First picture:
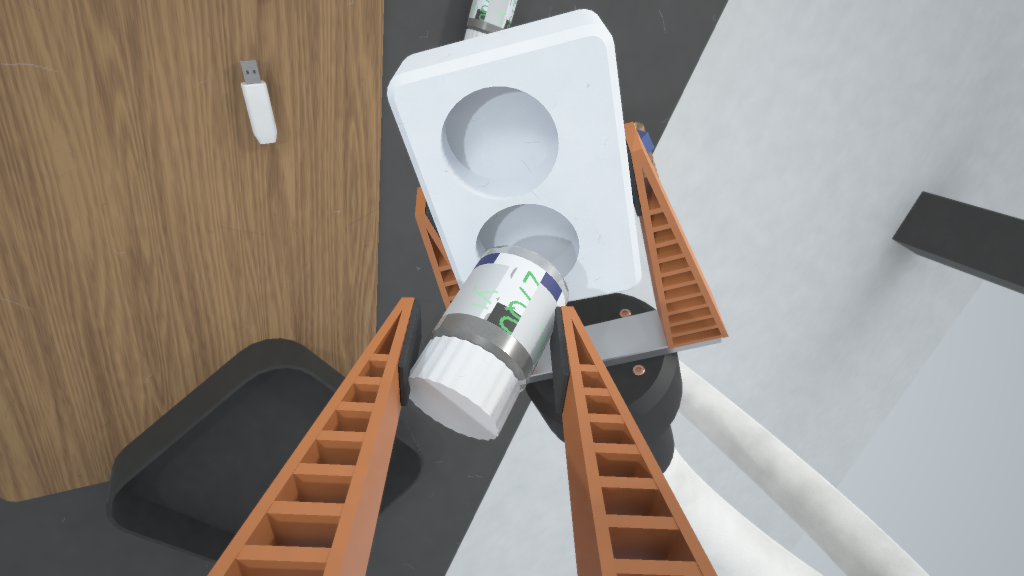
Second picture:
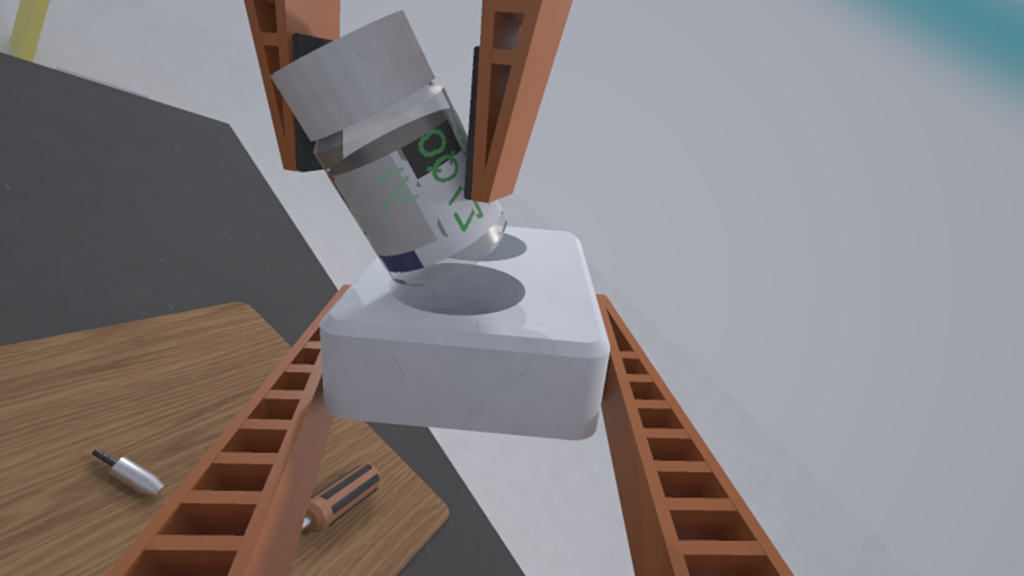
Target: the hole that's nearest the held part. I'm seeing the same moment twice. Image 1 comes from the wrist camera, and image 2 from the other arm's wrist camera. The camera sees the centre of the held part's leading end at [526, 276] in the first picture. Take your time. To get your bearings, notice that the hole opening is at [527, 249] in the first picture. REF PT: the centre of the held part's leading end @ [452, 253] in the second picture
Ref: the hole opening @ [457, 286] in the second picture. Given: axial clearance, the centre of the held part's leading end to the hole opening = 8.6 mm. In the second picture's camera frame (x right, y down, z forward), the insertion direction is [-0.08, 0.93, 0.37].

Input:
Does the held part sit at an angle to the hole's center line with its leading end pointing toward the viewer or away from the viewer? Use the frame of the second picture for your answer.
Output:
away
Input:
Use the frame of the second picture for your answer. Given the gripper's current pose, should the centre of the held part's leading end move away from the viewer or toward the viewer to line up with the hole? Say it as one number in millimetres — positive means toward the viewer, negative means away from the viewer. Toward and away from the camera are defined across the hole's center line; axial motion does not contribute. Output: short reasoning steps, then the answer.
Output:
The second picture: leading end at [452, 253], hole at [457, 286]
The first picture: leading end at [526, 276], hole at [527, 249]
Let g be the gap along the axis, d the offset away from the second picture's camera, and s the offset to the right in the second picture
s ≈ -1.5 mm
In the second picture it looks 6.8 mm out along the axis: 0.93 g + 0.38 d = 6.8
In the first picture it looks 7.4 mm out along the axis: 0.55 g - 0.8 d - 0.25 s = 7.4
Solving: g = 8.5 mm, d = -2.9 mm
Answer: -2.9
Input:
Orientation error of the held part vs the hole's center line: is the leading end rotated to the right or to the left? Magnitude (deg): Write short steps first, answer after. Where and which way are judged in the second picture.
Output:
Leading end at [452, 253]
30 mm back along its center line: [380, 121]
If it were straight, that would be at [459, 105]
The difference has a component of 77.4 px to the left
At about 5.35 px/mm, that's 77.4 / 5.35 = 14.5 mm
Its tail end leans asin(14.5 / 30) = 29° that way, so its leading end points to the right
Answer: 29° right
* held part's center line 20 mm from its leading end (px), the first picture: [495, 330]
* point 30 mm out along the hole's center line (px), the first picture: [530, 316]
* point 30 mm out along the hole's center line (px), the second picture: [464, 149]
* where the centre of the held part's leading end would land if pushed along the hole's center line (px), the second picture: [451, 290]
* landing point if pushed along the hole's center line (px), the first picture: [525, 259]
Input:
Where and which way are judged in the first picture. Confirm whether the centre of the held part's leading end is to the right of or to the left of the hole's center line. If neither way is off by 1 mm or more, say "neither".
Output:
neither
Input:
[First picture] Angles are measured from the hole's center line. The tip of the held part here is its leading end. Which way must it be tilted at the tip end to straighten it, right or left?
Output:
left
